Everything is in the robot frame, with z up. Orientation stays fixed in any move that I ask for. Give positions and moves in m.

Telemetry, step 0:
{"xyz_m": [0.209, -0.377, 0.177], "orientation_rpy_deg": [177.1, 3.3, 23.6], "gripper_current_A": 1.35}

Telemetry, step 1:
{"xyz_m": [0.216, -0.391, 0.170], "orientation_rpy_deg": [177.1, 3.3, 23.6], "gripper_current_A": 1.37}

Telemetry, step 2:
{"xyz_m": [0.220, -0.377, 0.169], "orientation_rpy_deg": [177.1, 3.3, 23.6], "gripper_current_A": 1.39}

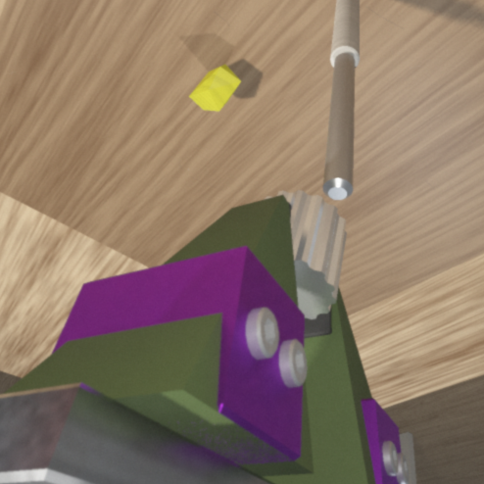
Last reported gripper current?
1.39 A
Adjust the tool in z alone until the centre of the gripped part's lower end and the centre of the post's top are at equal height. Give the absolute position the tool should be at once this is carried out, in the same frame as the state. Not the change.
[0.220, -0.377, 0.160]
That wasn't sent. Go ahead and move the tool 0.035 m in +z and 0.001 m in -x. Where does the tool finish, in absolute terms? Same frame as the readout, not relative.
[0.219, -0.377, 0.204]
